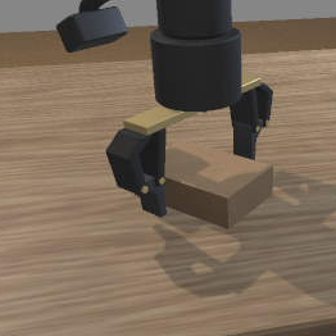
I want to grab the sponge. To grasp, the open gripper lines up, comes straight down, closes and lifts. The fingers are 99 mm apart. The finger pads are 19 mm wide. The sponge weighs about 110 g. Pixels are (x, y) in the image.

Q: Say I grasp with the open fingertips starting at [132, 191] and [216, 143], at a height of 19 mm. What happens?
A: It's held firmly, and lifts cleanly.
